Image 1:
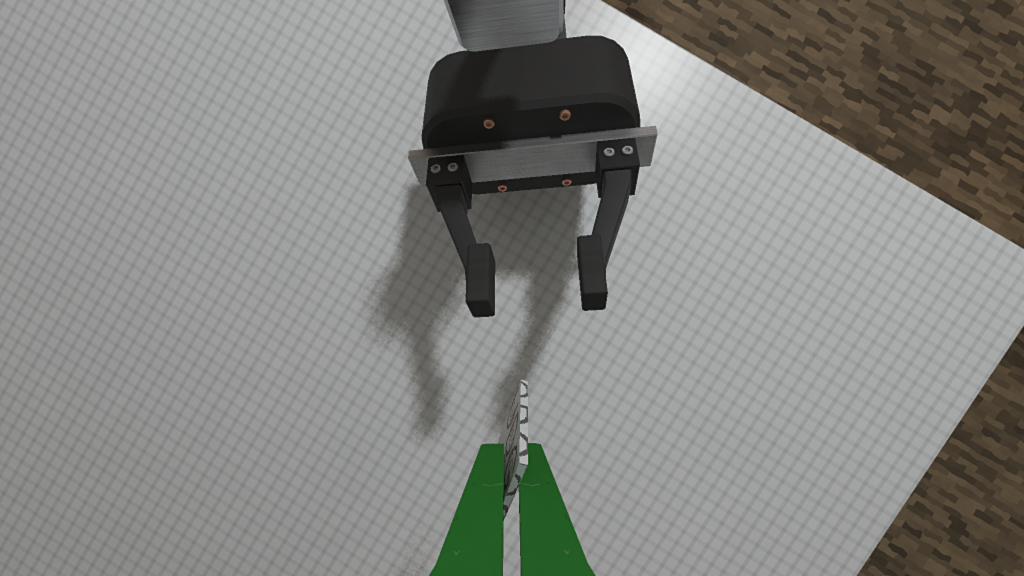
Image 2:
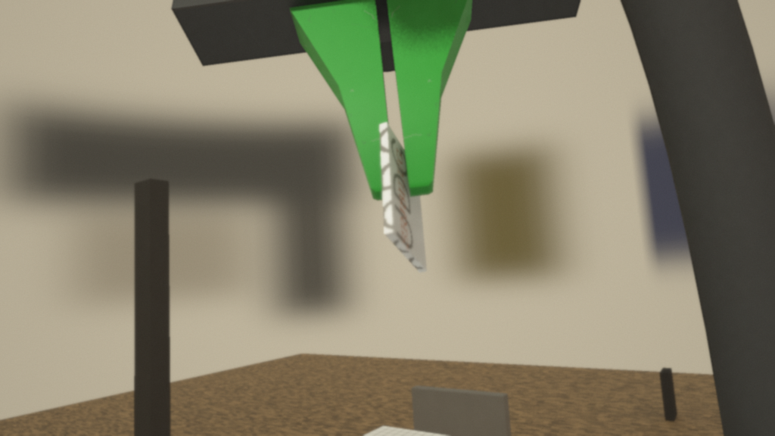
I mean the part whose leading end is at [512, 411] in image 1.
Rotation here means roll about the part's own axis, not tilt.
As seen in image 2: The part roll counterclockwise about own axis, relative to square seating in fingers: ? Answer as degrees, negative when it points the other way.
17.0

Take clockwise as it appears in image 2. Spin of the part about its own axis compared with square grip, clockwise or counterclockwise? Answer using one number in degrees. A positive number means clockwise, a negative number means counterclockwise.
-17.0

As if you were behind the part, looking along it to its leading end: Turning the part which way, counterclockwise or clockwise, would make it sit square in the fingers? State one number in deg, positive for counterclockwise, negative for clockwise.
17.0
